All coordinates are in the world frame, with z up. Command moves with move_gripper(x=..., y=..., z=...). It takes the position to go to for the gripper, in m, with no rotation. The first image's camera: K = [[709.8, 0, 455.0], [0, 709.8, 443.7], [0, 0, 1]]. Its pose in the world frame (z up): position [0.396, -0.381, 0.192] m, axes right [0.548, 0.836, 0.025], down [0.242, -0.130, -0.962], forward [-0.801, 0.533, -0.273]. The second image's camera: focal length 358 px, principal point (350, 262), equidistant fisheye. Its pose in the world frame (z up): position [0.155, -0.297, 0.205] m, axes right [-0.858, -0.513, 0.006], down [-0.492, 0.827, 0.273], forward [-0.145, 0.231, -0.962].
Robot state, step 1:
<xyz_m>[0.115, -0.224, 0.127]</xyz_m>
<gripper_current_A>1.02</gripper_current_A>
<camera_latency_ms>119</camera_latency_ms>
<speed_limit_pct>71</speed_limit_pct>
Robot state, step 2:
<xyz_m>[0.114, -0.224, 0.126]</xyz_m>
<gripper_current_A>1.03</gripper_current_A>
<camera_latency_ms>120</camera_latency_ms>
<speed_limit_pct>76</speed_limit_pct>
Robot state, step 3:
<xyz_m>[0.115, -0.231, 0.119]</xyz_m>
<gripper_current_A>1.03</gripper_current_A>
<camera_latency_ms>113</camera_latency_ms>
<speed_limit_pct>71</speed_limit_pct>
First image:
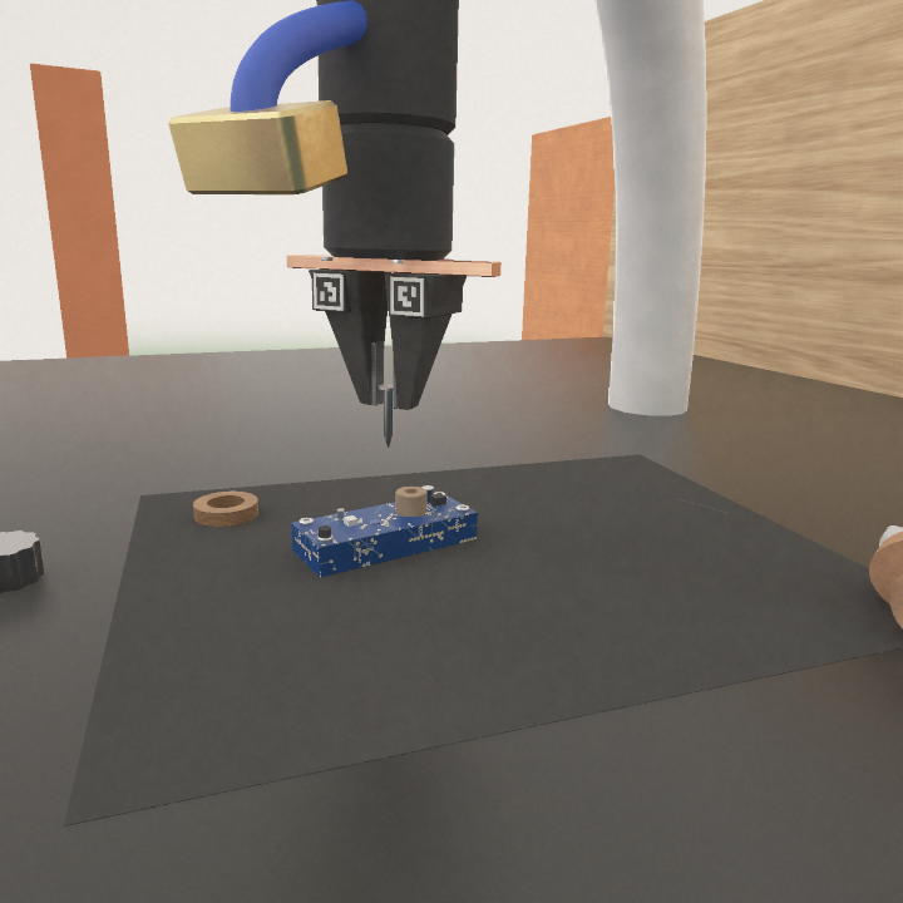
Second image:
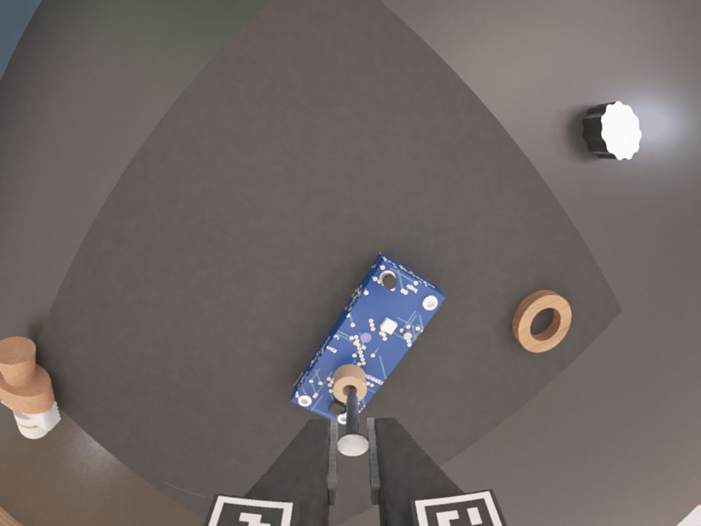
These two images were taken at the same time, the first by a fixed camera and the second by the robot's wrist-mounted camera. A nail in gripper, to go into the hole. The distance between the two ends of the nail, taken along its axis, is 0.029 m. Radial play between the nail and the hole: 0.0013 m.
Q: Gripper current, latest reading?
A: 1.03 A
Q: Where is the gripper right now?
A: [0.115, -0.231, 0.119]
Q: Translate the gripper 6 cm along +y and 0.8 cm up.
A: move_gripper(x=0.115, y=-0.171, z=0.127)
